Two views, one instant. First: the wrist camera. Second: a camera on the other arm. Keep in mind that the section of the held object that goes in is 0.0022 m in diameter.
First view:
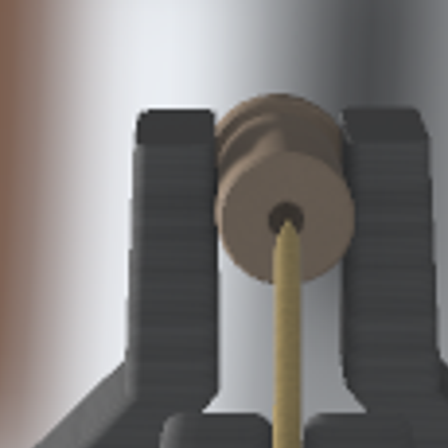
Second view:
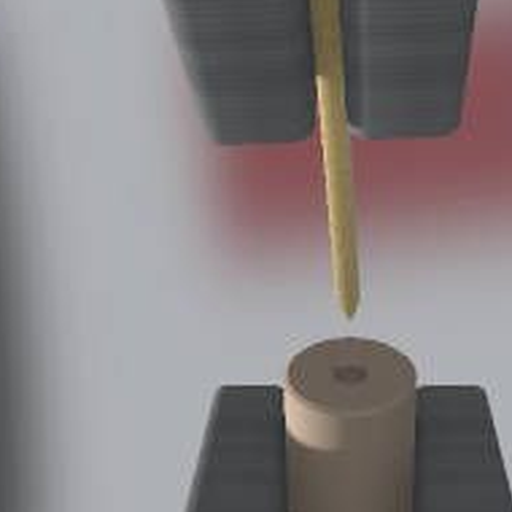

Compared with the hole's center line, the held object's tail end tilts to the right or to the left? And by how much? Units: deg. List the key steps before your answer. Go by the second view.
Leading end at (349, 319)
30 mm back along its center line: (331, 80)
If it were straight, that would be at (349, 9)
The difference has a component of 17.1 px to the left
At about 12.91 px/mm, that's 17.1 / 12.91 = 1.3 mm
Its tail end leans asin(1.3 / 30) = 2° that way, so its leading end points to the right
Answer: left, 2°
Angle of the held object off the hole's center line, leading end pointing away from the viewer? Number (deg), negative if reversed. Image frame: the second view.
+21
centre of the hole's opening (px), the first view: (286, 220)
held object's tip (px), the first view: (288, 221)
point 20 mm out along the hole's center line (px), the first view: (296, 281)
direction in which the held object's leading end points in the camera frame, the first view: [-0.01, -0.58, 0.82]
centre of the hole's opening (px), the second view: (350, 372)
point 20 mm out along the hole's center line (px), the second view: (350, 185)
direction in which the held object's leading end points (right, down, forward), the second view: [0.04, 0.62, 0.78]
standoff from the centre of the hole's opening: 5.2 mm
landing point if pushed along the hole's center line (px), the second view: (350, 364)
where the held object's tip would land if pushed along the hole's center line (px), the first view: (285, 207)
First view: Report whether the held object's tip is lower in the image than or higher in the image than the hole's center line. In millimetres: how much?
higher, 1.3 mm
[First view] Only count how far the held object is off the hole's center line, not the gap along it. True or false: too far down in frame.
False
